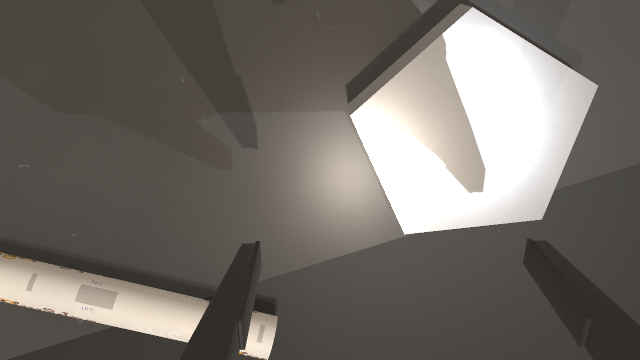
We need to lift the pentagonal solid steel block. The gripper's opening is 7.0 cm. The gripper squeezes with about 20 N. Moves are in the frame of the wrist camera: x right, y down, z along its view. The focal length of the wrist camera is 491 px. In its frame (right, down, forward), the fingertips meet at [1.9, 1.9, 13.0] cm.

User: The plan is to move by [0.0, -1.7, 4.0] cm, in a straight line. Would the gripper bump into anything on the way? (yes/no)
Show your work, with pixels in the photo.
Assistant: Path of the gripper's tip: [392, 252] to [375, 184]
Height above the table: 4.1 cm to -0.2 cm
After 2.9 cm, a finger hits the pentagonal solid steel block at [491, 212].
Answer: yes
